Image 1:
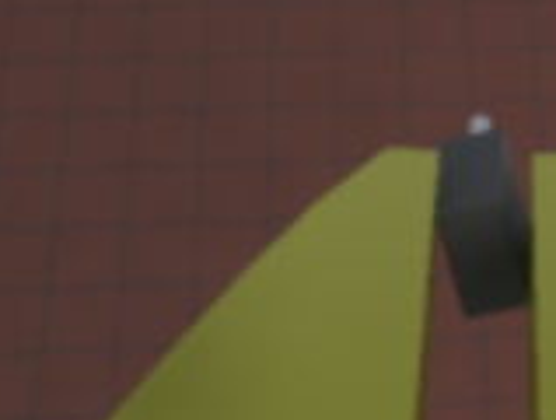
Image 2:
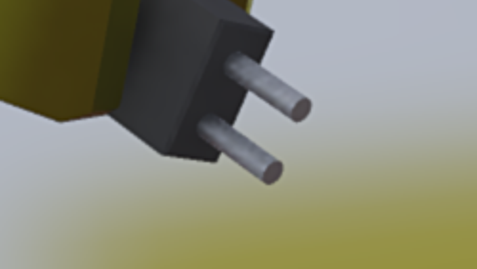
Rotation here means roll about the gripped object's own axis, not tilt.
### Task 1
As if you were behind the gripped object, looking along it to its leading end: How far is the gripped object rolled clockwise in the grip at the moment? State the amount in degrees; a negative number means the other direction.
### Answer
-16
